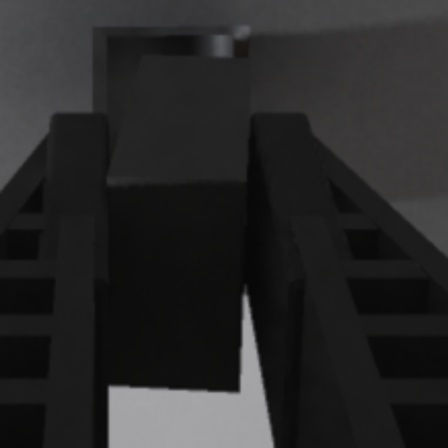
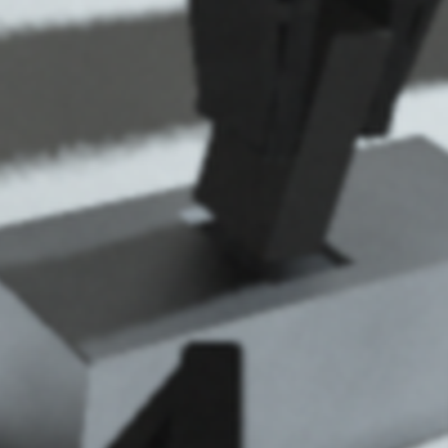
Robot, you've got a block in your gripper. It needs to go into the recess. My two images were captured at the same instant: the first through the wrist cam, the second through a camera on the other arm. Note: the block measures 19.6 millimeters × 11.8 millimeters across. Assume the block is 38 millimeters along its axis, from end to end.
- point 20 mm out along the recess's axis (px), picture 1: (181, 210)
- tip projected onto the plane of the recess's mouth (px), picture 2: (252, 240)
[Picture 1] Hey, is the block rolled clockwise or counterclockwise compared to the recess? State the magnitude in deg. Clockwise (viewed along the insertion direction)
0 degrees
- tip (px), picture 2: (254, 227)
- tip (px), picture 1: (195, 141)
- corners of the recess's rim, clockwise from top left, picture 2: (190, 215), (258, 199), (342, 260), (273, 279)
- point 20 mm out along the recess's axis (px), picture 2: (284, 124)
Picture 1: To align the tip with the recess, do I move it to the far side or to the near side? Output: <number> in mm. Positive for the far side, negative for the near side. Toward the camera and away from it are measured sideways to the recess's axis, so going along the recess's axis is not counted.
-0.5
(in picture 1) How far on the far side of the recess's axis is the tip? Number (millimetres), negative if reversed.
0.5
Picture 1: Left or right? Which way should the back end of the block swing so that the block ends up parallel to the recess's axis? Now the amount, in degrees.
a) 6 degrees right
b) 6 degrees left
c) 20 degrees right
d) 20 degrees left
a
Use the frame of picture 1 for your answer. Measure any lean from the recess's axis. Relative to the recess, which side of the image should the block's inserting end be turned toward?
Left
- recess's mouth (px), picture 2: (265, 237)
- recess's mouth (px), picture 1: (169, 133)
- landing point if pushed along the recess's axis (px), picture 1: (193, 133)
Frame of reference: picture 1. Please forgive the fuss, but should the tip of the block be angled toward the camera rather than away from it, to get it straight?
Yes
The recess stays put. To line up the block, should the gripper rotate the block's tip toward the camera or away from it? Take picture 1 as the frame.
Rotate the tip 4° toward the camera.
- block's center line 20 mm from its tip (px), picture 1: (185, 209)
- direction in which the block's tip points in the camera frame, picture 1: [0.10, -0.27, 0.96]
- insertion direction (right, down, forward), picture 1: [-0.02, -0.32, 0.95]
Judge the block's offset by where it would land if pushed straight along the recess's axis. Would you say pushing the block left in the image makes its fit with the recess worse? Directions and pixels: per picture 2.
Yes
